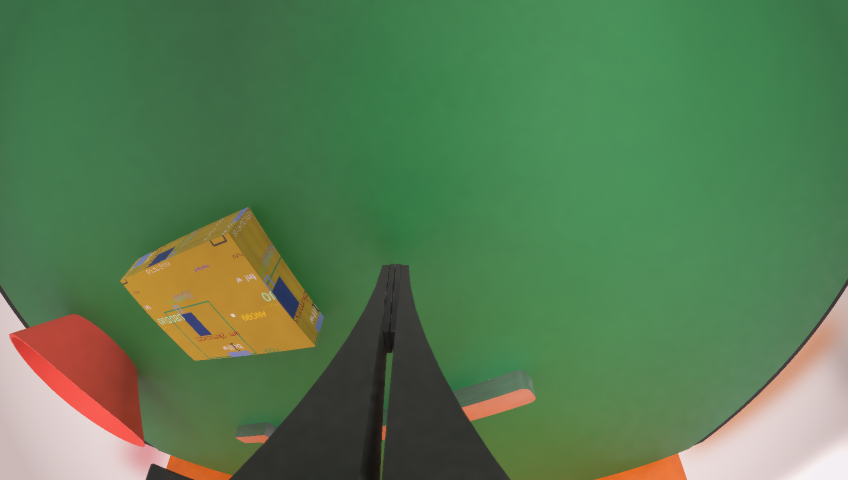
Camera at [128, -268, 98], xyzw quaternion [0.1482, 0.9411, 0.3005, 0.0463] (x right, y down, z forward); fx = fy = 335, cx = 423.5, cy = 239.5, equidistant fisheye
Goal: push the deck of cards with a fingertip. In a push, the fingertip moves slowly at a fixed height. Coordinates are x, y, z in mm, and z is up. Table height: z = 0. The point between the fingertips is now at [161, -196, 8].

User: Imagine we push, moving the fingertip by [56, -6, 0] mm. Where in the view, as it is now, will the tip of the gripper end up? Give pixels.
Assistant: [265, 293]

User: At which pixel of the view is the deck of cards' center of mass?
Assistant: [212, 300]

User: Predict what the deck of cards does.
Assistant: It slides along with almost no turn.
